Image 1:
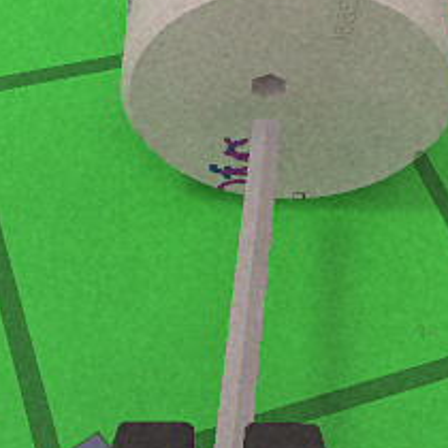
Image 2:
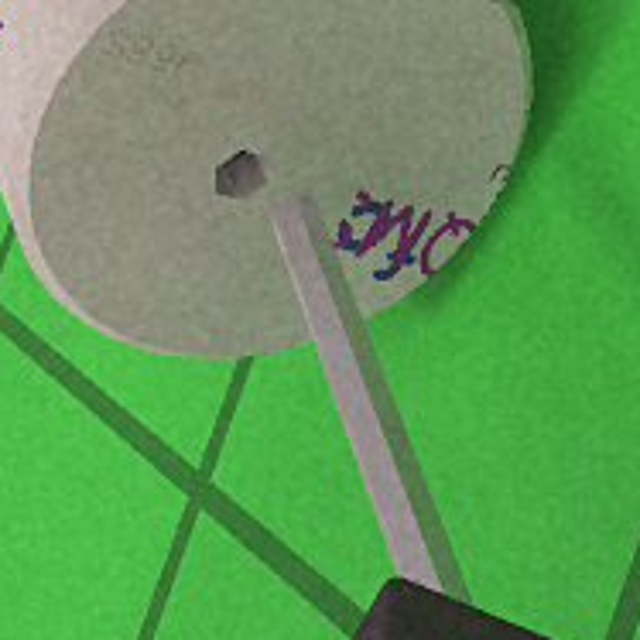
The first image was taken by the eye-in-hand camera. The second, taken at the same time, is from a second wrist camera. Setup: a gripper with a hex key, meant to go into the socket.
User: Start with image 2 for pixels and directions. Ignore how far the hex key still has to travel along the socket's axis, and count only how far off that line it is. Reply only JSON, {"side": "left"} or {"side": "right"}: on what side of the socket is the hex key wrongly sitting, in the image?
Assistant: {"side": "right"}
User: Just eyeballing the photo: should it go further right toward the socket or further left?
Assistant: It should go further left.
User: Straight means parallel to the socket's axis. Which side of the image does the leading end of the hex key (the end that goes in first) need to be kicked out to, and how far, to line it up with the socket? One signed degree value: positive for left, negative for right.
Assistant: 5.8°
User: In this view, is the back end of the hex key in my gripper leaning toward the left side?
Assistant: Yes
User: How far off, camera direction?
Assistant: 2.1 mm too far from the camera.
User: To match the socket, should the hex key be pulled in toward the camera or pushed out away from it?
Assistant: Pulled in
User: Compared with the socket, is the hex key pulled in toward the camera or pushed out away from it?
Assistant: Pushed out
